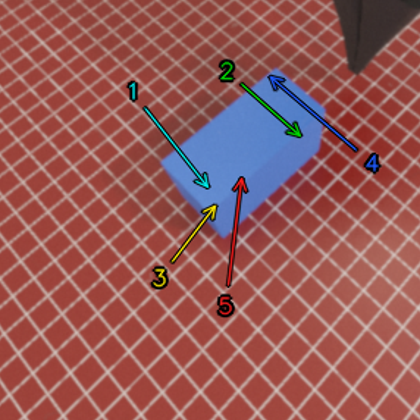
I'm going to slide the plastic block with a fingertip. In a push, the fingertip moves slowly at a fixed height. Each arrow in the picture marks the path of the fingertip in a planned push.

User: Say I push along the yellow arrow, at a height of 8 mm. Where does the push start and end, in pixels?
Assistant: From (172, 261) to (215, 206)

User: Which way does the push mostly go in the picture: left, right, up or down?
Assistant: up

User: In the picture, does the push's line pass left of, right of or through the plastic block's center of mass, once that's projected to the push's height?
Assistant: Through it

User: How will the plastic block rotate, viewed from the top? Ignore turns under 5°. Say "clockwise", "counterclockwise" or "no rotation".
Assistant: no rotation
